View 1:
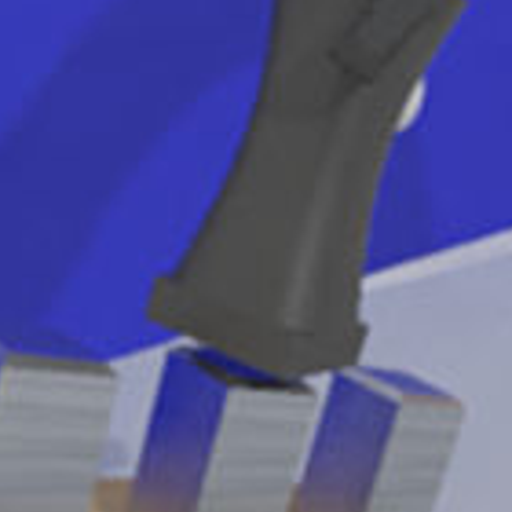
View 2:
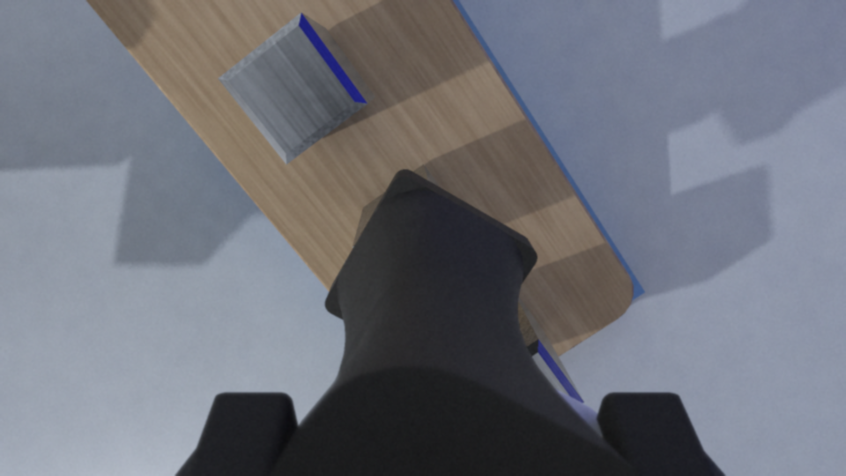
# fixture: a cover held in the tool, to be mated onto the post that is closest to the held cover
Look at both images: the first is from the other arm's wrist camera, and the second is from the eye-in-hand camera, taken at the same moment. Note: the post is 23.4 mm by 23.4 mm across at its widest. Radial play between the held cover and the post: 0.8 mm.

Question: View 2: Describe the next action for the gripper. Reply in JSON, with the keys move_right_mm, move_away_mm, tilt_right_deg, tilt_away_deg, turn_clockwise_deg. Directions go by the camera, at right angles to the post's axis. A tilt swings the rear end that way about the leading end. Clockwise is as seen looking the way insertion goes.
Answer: {"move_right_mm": -1.9, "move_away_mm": -0.8, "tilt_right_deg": 2, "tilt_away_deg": 0, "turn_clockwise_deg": 24}
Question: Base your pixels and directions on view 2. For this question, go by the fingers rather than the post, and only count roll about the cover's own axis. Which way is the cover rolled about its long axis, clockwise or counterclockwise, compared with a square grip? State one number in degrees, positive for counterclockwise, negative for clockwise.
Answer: -30.3
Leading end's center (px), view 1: [253, 342]
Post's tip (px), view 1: [245, 363]
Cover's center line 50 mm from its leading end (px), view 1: [327, 108]
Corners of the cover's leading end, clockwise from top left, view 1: [137, 316], [226, 309], [361, 366], [287, 382]
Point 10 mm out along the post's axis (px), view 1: [258, 317]
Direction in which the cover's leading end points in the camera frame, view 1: [-0.31, 0.93, 0.20]
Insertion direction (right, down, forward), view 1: [-0.30, 0.94, 0.16]
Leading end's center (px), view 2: [429, 267]
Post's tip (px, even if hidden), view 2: [420, 259]
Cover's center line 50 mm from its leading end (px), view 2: [432, 384]
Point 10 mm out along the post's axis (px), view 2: [421, 273]
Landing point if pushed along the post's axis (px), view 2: [428, 261]
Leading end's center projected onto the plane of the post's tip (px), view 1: [247, 362]
